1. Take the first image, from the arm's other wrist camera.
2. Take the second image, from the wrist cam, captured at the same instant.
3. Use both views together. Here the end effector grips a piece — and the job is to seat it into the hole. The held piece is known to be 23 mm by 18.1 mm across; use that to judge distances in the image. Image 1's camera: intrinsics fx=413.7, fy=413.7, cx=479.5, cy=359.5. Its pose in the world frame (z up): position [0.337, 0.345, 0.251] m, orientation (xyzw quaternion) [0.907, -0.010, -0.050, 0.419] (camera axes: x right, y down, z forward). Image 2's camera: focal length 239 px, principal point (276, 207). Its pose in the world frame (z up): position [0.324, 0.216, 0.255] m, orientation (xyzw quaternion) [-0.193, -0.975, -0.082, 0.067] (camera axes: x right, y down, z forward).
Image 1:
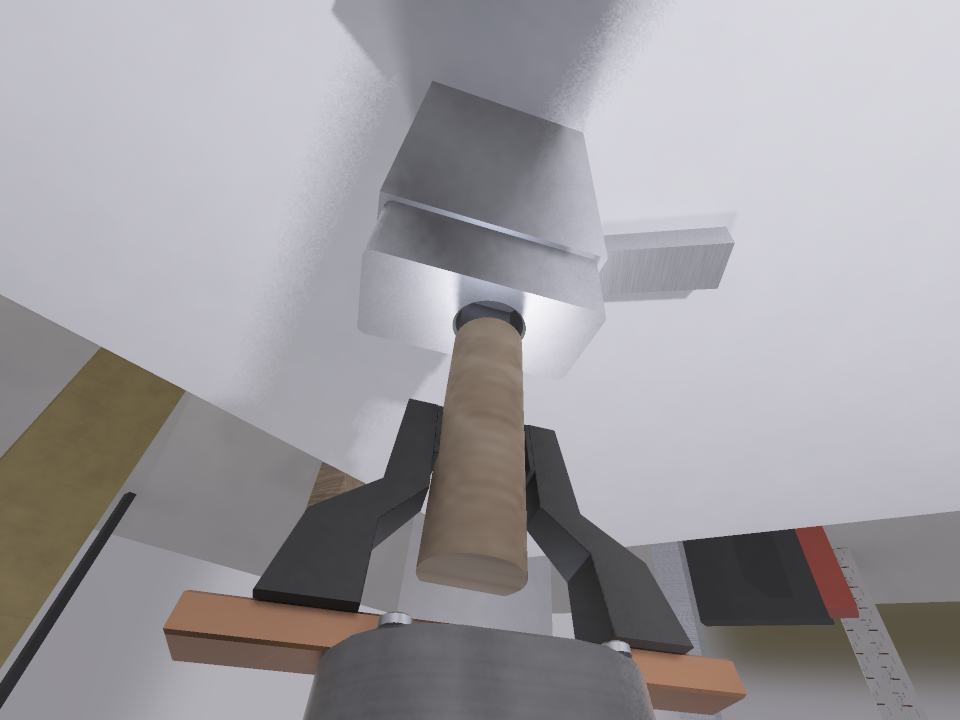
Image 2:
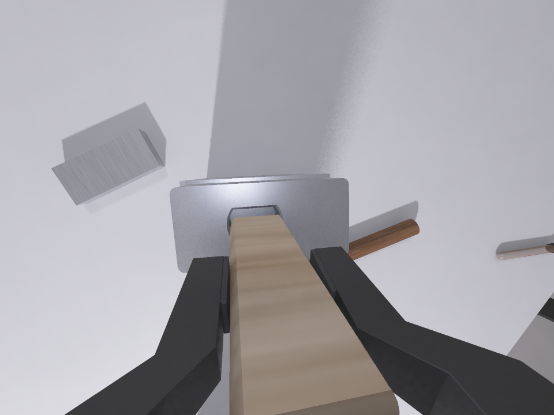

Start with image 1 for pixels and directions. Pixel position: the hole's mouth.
(488, 328)
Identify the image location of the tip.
(488, 345)
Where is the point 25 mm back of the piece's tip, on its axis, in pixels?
(484, 398)
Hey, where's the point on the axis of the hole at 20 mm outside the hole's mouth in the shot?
(484, 372)
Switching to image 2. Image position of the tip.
(257, 230)
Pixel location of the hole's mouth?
(255, 223)
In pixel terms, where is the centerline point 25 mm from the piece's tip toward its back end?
(265, 258)
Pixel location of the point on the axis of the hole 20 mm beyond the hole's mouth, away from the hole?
(259, 234)
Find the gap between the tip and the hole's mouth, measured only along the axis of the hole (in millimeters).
9.0
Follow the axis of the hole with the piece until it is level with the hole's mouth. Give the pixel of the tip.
(255, 226)
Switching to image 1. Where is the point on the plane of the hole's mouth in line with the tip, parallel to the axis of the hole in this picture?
(489, 326)
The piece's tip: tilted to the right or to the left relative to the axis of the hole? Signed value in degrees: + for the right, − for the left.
-1
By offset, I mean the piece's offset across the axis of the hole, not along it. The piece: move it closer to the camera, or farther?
Farther
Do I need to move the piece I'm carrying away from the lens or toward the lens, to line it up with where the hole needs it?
I need to move it away from the lens.
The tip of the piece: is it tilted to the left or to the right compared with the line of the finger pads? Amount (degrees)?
2° right
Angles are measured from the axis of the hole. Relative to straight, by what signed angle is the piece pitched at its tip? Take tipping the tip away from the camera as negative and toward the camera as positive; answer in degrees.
-8°
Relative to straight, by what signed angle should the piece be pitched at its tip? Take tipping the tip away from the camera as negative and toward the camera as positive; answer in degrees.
+8°
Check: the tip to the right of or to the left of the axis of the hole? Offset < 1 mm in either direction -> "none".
none
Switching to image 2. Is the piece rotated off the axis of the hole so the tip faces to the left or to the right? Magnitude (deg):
1° left
